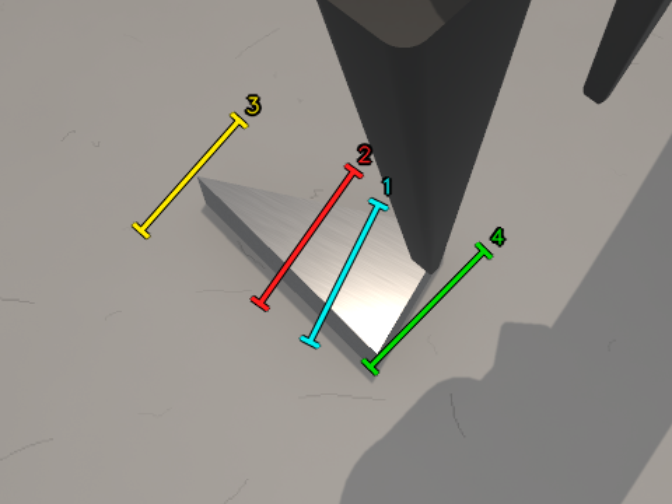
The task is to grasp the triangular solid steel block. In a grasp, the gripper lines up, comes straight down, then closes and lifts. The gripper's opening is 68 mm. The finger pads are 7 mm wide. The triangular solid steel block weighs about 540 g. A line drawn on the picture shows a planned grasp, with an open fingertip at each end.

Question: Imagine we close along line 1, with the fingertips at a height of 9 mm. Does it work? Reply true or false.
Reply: true
